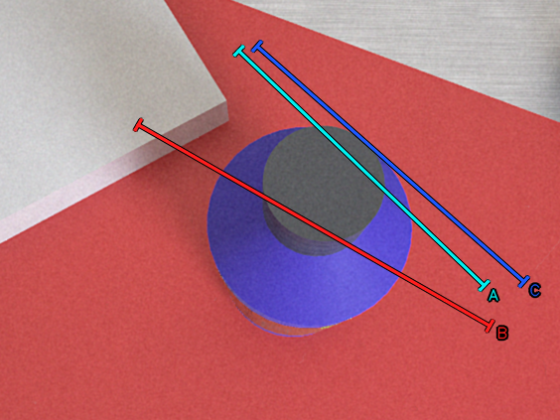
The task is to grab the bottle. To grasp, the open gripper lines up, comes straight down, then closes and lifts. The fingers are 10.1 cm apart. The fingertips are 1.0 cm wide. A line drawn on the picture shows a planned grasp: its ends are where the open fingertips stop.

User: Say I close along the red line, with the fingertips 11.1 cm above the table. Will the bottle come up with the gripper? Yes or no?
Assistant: Yes
